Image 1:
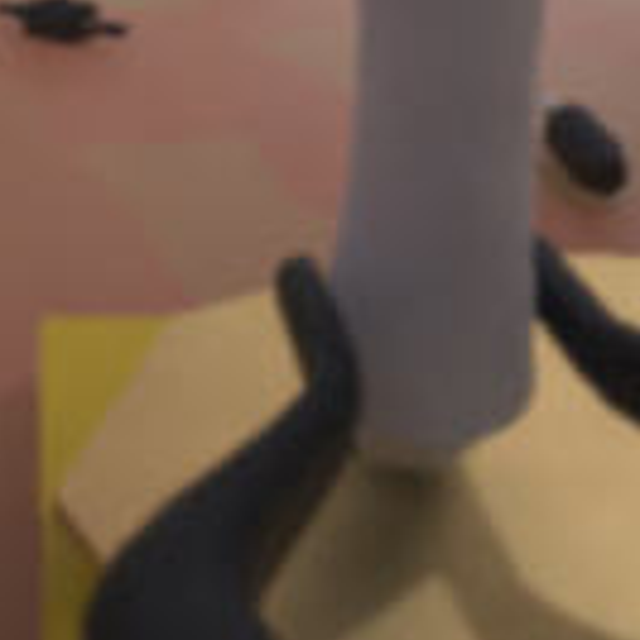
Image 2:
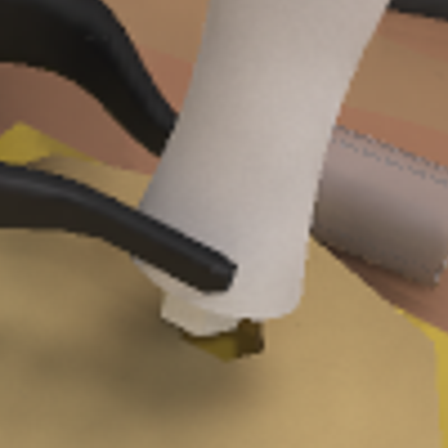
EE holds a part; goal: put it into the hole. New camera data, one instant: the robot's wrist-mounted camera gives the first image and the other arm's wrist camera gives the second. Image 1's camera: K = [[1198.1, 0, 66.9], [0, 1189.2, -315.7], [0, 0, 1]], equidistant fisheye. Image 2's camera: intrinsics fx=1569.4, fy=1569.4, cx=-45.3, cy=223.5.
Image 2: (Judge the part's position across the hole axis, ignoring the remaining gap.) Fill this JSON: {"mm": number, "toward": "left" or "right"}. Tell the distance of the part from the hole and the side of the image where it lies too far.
{"mm": 4, "toward": "left"}
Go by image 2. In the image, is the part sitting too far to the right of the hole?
No
